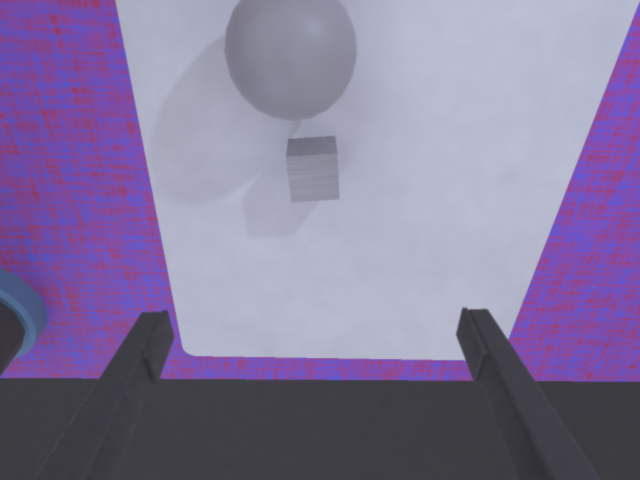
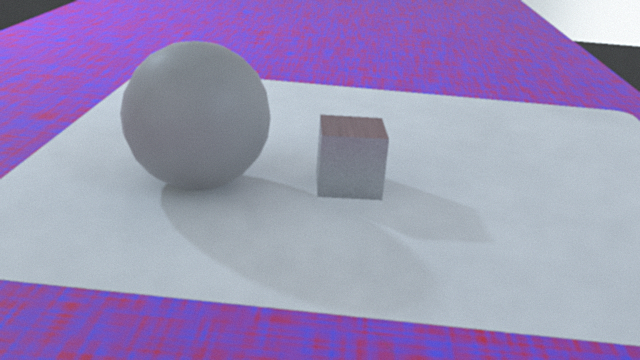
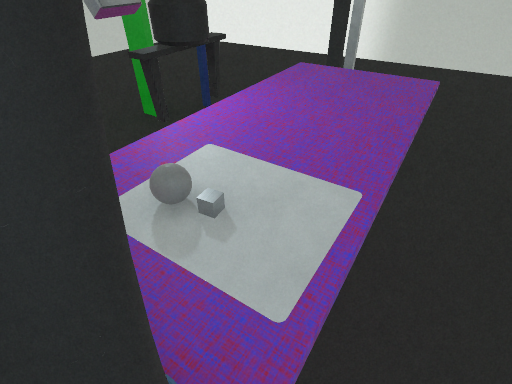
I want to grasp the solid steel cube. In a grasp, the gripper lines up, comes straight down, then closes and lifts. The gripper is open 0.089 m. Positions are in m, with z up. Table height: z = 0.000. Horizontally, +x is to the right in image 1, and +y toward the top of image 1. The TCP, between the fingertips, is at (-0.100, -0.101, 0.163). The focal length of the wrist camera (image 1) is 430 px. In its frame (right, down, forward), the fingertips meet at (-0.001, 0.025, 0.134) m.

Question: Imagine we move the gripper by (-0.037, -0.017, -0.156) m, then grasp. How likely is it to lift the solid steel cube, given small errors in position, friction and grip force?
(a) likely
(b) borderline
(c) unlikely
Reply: c
